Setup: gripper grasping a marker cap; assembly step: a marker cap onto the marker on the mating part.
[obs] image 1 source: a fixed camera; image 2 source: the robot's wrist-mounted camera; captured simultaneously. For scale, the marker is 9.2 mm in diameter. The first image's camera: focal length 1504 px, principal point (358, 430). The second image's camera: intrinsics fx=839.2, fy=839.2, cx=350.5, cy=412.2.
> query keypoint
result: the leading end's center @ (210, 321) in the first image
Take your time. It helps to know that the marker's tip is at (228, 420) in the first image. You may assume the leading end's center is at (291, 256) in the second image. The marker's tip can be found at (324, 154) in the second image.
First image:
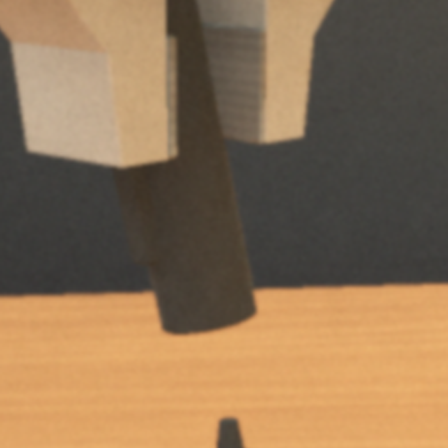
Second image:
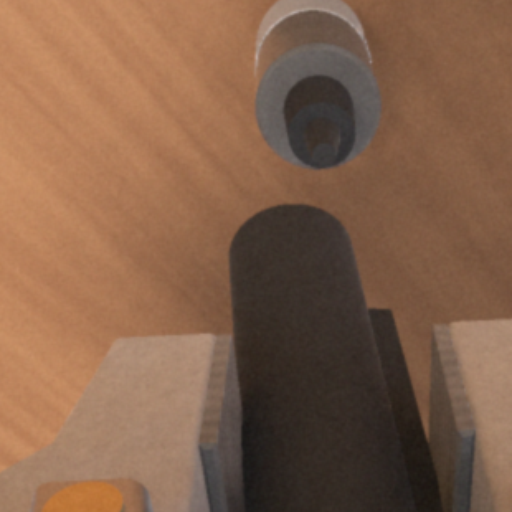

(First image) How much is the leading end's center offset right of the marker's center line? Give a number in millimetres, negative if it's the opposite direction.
-2
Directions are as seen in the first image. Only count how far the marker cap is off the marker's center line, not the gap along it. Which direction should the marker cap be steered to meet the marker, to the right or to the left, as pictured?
It should be steered to the right.
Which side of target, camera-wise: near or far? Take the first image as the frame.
Far.
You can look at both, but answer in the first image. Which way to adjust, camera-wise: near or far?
Near.
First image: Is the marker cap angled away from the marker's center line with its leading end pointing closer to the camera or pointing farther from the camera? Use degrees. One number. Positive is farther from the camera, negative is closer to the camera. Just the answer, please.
-2
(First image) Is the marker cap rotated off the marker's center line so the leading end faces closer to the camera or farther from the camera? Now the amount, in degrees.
2 degrees closer
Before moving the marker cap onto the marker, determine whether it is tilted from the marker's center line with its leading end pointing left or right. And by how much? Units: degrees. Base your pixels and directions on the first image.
8 degrees right
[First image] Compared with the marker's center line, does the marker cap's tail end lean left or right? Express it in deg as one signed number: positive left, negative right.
+8
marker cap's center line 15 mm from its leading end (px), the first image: (188, 216)
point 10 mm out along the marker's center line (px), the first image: (223, 350)
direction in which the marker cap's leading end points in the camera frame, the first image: [0.17, 0.94, 0.30]
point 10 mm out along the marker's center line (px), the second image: (328, 191)
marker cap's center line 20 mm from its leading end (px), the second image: (310, 381)
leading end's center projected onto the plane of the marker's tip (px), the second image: (289, 207)
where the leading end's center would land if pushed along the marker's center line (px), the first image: (215, 404)
